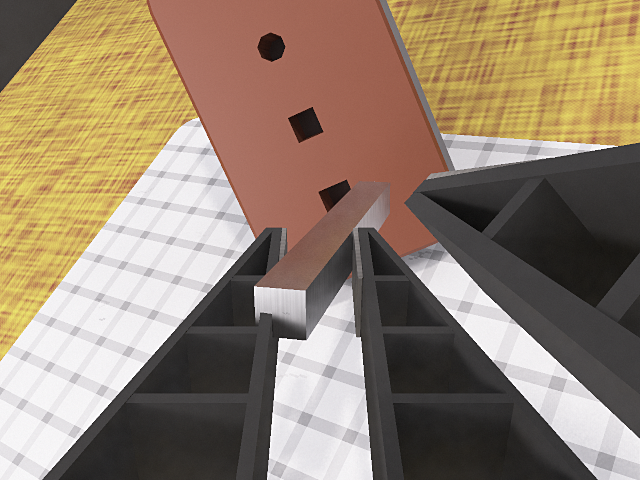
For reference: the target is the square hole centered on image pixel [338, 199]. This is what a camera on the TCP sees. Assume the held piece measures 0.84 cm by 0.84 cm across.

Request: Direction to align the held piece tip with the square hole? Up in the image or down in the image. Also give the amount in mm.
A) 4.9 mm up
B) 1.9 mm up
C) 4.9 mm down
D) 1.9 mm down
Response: C
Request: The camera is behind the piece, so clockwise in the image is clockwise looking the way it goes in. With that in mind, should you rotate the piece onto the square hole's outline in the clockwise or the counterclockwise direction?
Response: Rotate it in the counterclockwise direction.
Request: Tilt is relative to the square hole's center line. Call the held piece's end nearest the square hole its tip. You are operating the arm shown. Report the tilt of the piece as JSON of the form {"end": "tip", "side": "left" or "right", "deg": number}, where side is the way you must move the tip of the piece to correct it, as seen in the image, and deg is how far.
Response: {"end": "tip", "side": "left", "deg": 10}
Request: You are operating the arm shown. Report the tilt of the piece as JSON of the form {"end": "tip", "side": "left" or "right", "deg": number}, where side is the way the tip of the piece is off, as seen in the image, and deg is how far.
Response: {"end": "tip", "side": "right", "deg": 10}
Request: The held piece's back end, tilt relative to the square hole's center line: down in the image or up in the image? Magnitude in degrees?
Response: Down, 4°
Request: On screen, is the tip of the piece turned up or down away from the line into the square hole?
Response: up
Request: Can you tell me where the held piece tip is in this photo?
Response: (374, 197)
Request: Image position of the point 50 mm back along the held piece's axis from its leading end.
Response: (328, 254)
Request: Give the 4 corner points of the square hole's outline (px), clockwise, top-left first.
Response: (318, 191), (346, 179), (359, 208), (330, 220)
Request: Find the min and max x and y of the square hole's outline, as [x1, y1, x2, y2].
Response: [318, 179, 359, 220]
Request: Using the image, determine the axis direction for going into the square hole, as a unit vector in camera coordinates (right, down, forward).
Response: [0.09, -0.22, 0.97]
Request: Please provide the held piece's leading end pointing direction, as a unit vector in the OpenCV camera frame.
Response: [0.26, -0.28, 0.92]
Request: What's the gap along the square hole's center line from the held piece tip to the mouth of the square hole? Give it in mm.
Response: Hard to tell when looking along the axis: probably 15 to 37 mm. A look from the side would settle it.
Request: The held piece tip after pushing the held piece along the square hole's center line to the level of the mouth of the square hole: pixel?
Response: (375, 184)
